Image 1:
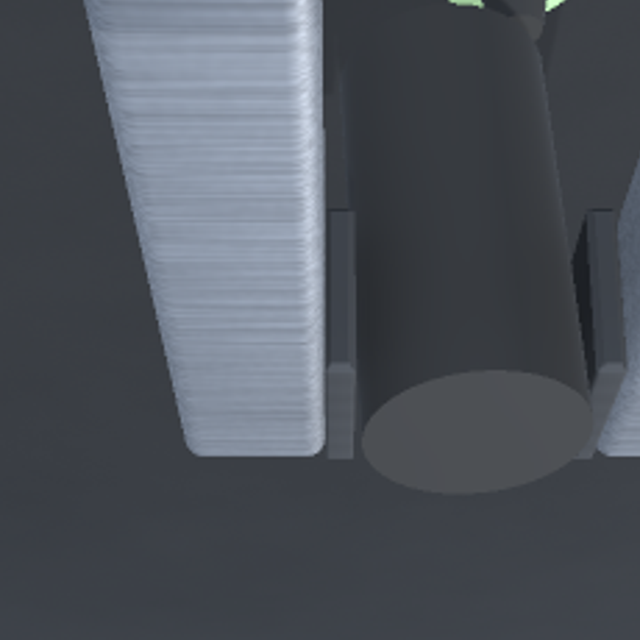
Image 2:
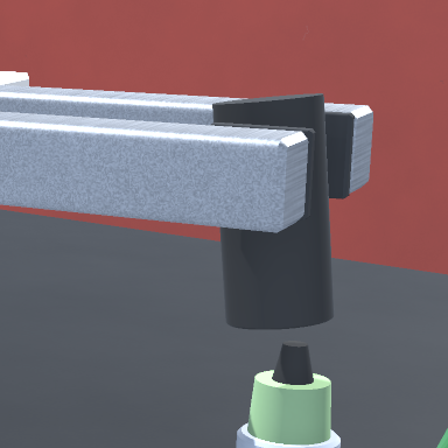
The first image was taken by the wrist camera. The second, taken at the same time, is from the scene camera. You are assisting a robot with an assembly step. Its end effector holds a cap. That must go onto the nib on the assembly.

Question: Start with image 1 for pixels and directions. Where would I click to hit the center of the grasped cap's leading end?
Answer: (440, 81)
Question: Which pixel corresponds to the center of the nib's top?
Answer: (518, 31)
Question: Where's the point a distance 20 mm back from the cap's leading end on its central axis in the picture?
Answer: (461, 286)
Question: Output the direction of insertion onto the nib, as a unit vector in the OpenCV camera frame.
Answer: [-0.04, -0.95, 0.32]
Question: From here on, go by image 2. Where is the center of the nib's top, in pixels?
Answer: (295, 343)
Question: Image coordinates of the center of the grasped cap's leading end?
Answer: (279, 320)
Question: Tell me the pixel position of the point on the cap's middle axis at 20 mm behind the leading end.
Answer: (272, 186)
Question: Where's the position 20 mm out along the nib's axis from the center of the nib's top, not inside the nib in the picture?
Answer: (305, 214)
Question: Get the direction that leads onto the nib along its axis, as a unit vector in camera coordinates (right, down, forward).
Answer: [-0.01, 0.97, 0.26]
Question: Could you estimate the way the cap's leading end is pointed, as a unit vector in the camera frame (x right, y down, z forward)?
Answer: [0.10, 0.98, 0.19]
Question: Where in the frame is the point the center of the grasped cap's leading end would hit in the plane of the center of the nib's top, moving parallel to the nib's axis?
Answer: (277, 352)
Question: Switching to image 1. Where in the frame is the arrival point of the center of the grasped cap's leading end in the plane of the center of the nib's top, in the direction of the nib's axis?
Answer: (436, 29)
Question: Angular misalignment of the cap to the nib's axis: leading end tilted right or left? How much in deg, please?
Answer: 1.2° left
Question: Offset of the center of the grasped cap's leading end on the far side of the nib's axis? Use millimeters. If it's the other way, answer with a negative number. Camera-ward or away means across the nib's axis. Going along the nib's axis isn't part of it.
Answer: -1.6
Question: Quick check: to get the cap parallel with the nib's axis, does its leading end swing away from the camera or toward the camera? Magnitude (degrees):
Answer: 7.3° toward
